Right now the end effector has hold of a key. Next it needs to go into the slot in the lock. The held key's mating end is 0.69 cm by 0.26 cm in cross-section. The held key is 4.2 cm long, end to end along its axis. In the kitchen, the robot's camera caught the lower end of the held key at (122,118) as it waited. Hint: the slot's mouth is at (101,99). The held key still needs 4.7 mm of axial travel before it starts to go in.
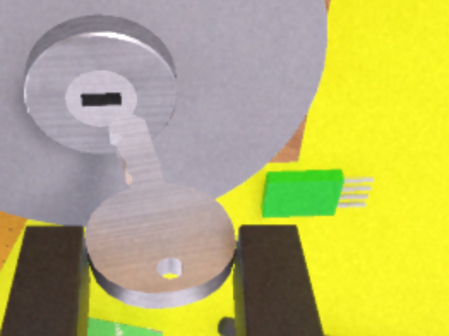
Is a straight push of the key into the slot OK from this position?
No. Swing the key's tail end 9° to the left and 4° further from the camera, pivoting on its leading end. Move the key 3.8 mm to the left. Then push it straight in.
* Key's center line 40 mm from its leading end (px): (173,287)
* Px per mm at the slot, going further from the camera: 4.4
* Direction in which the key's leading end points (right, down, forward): [-0.21, -0.77, 0.60]
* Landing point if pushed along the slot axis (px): (122,100)
